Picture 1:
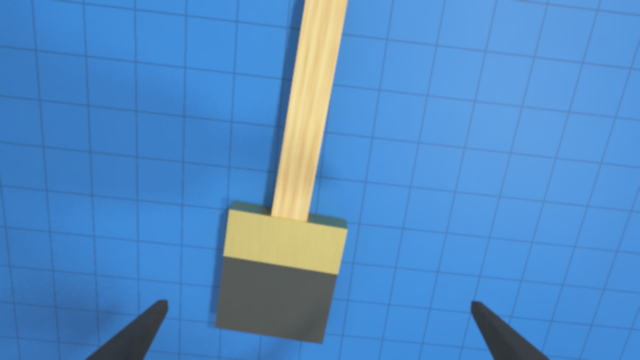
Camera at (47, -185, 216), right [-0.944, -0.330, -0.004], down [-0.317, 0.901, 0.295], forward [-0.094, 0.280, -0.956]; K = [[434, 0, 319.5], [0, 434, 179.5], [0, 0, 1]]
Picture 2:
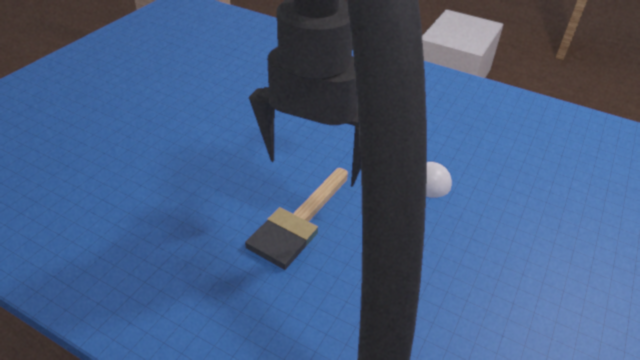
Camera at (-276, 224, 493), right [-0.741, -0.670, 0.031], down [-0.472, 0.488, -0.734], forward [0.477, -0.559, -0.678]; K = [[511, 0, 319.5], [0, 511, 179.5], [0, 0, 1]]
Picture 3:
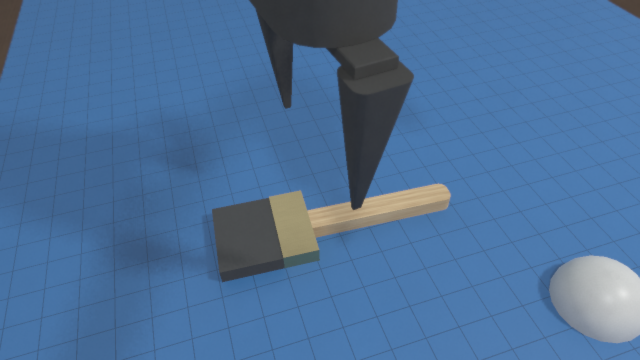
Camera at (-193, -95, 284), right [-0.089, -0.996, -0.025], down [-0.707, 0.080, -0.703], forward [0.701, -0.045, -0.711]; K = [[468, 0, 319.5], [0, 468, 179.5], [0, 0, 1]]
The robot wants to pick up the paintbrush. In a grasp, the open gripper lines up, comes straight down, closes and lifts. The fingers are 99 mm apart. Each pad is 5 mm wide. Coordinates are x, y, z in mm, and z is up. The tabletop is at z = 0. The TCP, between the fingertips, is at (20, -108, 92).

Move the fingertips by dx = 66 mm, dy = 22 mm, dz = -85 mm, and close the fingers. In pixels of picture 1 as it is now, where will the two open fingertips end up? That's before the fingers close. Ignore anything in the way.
(88, 207) and (280, 208)

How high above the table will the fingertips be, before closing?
7 mm

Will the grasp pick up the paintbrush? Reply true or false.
false
